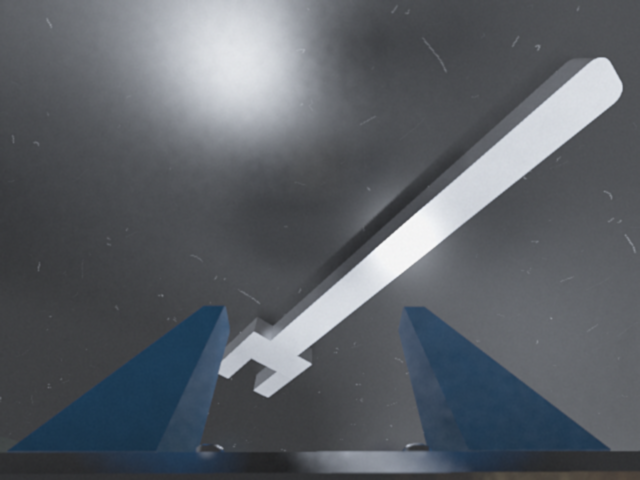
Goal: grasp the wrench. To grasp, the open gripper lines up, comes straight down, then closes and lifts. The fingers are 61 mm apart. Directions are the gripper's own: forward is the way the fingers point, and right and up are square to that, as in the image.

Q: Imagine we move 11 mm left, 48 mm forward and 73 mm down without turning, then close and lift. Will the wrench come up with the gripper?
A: No

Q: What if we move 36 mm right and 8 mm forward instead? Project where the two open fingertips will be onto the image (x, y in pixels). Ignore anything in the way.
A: (330, 302) and (491, 303)

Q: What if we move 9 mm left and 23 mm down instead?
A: (213, 360) and (369, 360)
